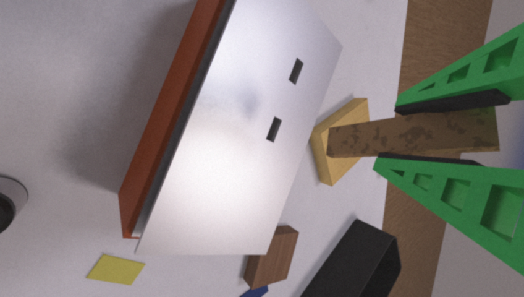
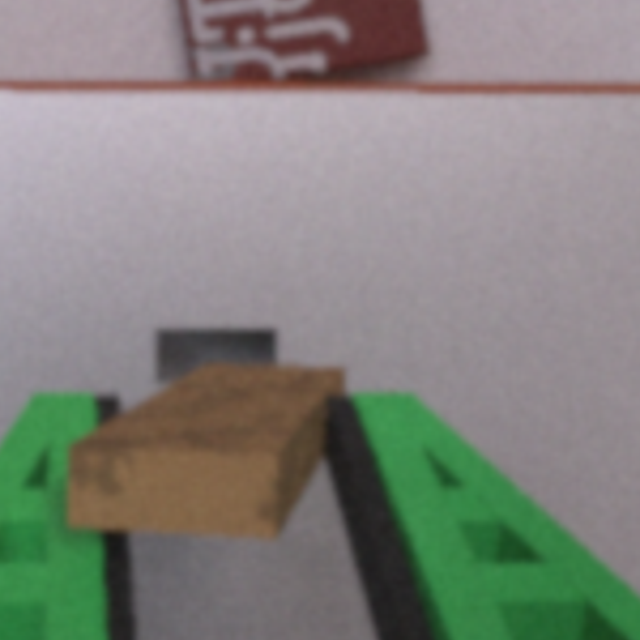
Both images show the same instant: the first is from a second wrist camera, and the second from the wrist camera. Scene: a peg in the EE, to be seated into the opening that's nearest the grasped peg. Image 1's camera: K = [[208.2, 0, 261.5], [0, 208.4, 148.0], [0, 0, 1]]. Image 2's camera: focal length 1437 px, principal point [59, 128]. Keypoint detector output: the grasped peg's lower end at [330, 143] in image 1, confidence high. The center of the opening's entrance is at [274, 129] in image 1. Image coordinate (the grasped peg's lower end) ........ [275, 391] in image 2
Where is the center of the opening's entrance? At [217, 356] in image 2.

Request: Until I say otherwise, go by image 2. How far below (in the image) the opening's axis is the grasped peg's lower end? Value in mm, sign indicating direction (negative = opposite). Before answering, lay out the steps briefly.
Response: Tip at [275, 391], opening at [217, 356]
Gap along the axis ≈ 35.7 mm
Pushed straight in, it lands at [226, 346]
Its miss has a component of 9.4 px toward the top of the picture
Scale that way ≈ 9.19 px/mm
Offset = 9.4 / 9.19 = 1.0 mm
So: -1.0

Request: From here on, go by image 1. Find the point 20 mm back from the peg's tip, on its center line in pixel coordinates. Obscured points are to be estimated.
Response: [384, 137]

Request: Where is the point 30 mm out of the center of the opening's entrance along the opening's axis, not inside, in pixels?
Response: [318, 137]

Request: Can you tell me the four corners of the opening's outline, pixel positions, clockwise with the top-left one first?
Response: [274, 115], [282, 120], [273, 142], [265, 139]

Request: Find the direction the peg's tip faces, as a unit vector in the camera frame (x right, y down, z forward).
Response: [-0.67, 0.07, 0.74]

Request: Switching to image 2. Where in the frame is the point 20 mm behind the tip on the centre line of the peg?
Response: [239, 425]

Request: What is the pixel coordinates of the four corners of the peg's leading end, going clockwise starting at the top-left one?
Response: [207, 363], [344, 367], [345, 420], [207, 415]

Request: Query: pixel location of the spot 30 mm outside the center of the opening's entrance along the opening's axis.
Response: [254, 394]

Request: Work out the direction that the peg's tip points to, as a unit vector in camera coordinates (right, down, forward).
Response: [0.27, 0.05, 0.96]

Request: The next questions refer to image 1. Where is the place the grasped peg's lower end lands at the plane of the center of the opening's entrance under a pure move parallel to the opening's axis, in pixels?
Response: [274, 132]
